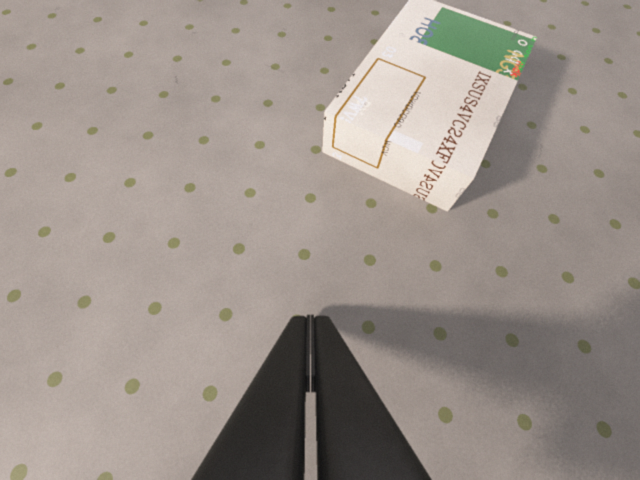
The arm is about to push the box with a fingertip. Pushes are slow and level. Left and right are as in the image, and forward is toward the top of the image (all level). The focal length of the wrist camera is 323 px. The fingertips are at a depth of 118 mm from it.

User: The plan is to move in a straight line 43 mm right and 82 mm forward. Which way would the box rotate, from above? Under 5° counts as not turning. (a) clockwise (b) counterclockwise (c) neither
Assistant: c

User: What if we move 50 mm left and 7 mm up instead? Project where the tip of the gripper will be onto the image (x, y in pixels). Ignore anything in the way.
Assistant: [165, 317]
